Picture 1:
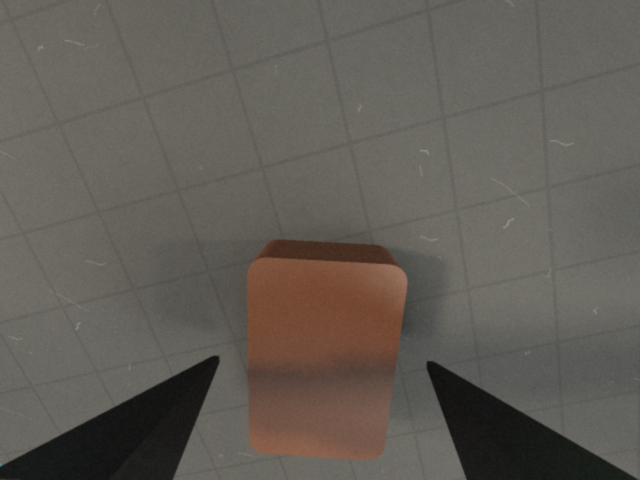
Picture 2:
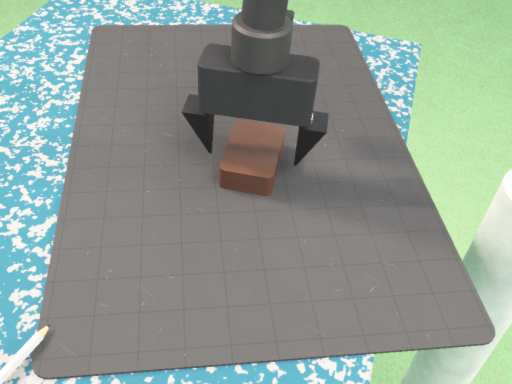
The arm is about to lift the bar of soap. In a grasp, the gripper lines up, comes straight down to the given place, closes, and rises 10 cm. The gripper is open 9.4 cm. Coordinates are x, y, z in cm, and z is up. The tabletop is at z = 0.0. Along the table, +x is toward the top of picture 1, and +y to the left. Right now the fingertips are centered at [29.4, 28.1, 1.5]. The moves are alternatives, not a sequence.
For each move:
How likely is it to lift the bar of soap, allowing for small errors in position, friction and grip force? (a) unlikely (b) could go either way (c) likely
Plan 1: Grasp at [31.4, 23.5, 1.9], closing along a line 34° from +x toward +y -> a
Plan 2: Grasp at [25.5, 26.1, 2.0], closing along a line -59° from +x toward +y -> a
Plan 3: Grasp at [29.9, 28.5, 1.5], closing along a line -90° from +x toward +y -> c
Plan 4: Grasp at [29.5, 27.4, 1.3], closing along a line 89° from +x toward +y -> c
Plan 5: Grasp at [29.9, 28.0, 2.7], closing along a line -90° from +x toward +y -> b
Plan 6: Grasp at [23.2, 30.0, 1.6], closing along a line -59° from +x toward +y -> a
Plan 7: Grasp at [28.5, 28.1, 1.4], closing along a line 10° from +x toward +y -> a
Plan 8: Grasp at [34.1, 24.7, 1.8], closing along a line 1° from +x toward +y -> a
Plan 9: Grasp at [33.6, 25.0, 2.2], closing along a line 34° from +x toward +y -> a
